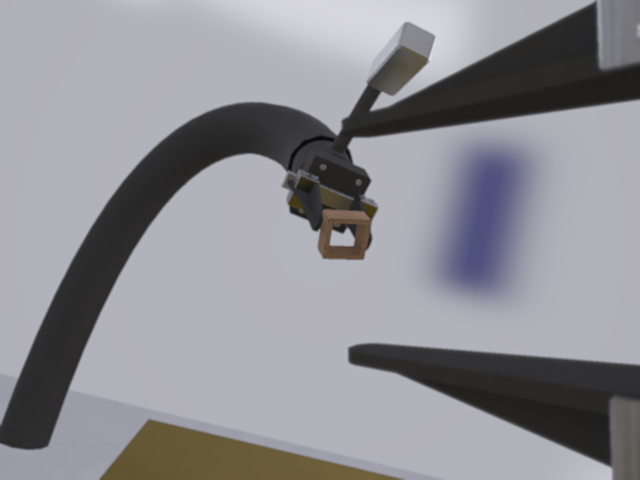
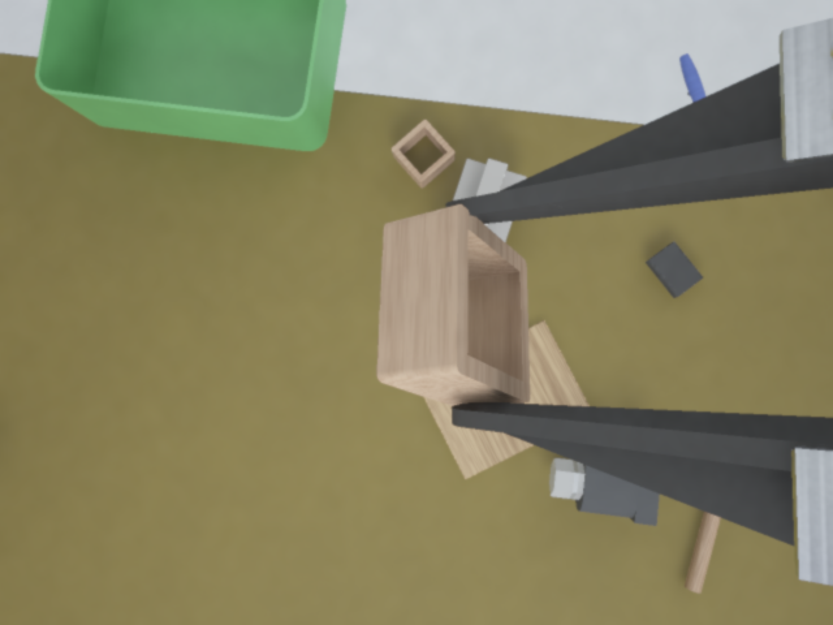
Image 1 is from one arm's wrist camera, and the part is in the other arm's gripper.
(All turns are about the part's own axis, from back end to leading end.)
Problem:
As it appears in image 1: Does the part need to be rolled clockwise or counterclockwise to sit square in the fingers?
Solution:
clockwise
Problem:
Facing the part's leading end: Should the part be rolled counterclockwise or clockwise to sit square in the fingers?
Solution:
clockwise
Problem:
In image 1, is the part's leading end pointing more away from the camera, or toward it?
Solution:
toward
